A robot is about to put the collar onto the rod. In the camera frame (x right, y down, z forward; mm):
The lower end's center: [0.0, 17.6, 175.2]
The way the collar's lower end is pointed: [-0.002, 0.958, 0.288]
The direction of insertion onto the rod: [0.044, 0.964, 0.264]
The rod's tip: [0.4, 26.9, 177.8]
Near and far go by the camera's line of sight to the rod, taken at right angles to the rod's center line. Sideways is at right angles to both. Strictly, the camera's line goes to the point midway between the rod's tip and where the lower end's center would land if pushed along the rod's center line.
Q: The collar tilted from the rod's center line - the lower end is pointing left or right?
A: left

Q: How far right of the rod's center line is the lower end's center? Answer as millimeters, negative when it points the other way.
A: 0.0

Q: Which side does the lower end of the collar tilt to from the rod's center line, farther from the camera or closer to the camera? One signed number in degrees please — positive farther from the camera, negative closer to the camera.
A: 1.5
